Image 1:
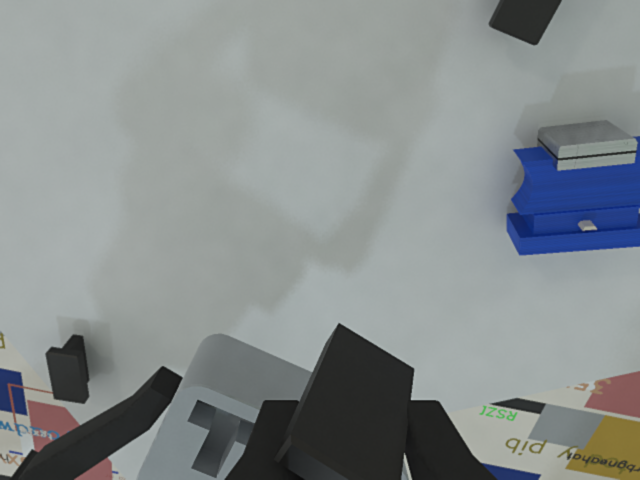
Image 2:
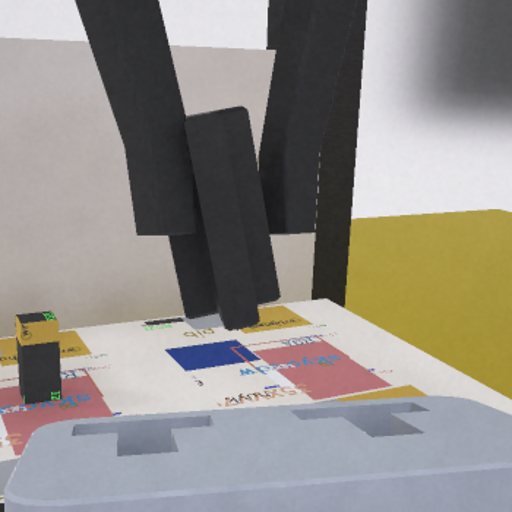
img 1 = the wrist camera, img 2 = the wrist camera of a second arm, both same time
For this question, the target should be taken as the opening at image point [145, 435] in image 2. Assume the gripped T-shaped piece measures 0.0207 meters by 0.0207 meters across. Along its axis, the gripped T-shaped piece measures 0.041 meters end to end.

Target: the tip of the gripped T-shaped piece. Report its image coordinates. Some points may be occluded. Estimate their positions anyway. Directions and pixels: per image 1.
(355, 373)
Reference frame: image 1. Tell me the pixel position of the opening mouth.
(218, 444)
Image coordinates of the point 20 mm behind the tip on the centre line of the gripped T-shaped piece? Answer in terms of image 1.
(339, 426)
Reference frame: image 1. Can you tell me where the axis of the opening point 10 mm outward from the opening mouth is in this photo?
(211, 468)
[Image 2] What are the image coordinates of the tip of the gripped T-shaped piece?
(236, 315)
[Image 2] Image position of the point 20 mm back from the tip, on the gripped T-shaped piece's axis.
(218, 221)
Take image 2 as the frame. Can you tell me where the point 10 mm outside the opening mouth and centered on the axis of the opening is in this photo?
(142, 367)
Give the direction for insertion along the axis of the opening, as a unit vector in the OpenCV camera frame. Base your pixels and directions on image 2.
[0.03, 1.00, 0.05]
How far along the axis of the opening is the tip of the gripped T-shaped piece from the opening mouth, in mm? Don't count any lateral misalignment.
13.7 mm
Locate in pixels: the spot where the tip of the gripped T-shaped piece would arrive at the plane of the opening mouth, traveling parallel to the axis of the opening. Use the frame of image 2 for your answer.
(238, 380)
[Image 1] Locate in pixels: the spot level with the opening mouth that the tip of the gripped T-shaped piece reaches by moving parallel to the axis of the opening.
(351, 348)
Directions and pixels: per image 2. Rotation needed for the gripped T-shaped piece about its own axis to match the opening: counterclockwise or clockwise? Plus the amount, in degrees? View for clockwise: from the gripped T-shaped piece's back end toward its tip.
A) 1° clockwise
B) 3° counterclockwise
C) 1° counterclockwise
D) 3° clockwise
B
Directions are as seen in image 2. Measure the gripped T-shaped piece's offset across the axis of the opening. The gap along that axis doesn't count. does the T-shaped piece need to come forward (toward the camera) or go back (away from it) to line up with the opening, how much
forward, 45.4 mm
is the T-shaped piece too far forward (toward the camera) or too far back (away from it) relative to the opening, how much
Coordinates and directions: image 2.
too far back, 45.4 mm
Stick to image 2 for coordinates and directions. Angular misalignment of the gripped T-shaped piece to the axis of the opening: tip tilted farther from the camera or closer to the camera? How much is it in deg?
12° farther
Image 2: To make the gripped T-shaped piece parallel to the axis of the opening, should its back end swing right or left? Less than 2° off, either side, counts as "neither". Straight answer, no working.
Right
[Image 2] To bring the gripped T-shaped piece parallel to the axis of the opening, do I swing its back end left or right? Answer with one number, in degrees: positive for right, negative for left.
9
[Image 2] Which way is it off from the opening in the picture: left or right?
Right
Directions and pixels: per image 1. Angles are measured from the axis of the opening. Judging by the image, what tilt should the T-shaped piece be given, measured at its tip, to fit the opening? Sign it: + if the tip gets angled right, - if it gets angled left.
-13°
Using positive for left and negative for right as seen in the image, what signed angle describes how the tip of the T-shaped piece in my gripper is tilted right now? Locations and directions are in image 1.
-13°
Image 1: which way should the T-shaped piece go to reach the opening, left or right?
left
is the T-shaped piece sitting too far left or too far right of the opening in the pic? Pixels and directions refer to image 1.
too far right
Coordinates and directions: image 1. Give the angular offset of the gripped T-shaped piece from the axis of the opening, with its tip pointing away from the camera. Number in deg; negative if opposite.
-7
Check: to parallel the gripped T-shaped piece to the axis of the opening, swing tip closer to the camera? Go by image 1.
No
